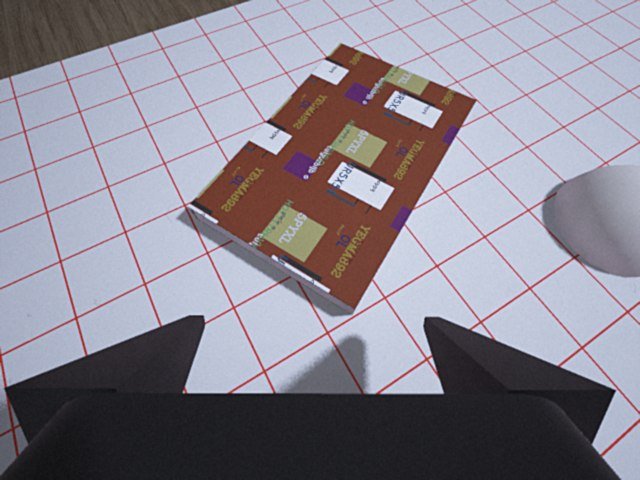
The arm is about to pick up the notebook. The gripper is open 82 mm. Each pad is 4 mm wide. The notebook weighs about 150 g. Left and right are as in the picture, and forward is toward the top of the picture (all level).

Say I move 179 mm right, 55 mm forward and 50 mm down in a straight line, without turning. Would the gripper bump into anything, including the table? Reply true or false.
true
